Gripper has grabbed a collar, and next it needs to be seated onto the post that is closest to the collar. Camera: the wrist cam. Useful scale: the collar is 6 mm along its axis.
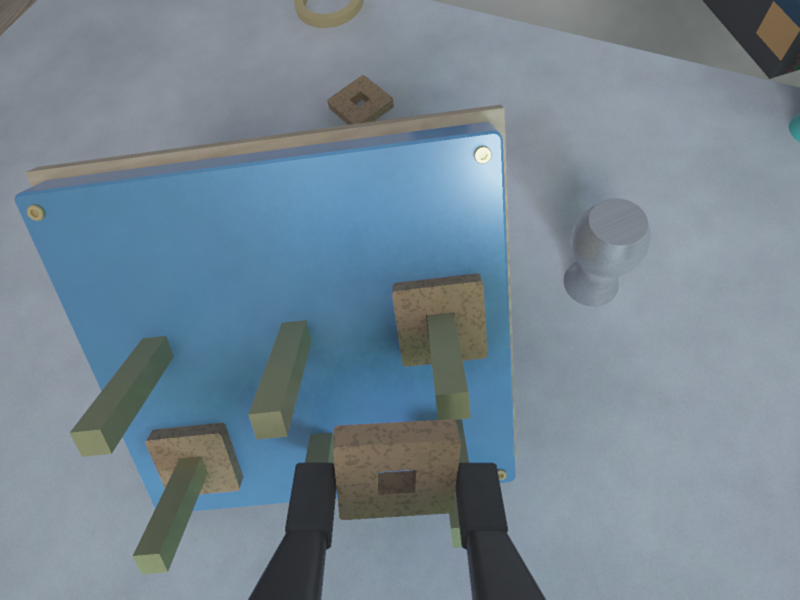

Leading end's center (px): (394, 460)
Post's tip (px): (453, 406)
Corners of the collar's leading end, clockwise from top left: (333, 424), (456, 417), (448, 491), (339, 498)
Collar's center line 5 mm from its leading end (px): (396, 479)
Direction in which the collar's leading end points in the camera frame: [-0.08, -0.60, 0.79]
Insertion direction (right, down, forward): [0.00, -0.47, 0.88]
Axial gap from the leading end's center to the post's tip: 0.0099 m
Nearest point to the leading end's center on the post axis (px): (457, 435)
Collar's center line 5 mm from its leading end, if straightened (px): (394, 477)
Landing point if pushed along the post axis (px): (394, 430)
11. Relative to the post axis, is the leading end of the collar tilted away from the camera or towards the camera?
Towards
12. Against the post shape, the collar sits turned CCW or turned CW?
CW
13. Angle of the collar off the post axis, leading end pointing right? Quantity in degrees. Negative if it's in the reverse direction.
-4
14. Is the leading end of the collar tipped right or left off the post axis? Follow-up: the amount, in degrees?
4° left
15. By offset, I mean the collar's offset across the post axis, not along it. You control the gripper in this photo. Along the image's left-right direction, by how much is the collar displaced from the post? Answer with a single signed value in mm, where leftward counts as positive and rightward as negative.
+13.9 mm
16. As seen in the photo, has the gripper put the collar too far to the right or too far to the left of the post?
It has put it too far to the left.
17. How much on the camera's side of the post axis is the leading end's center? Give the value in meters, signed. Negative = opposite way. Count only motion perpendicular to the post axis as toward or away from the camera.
-0.0058
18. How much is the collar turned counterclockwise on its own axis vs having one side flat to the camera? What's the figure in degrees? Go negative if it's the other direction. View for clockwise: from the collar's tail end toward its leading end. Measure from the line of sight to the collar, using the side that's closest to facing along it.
-4
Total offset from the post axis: 0.0150 m
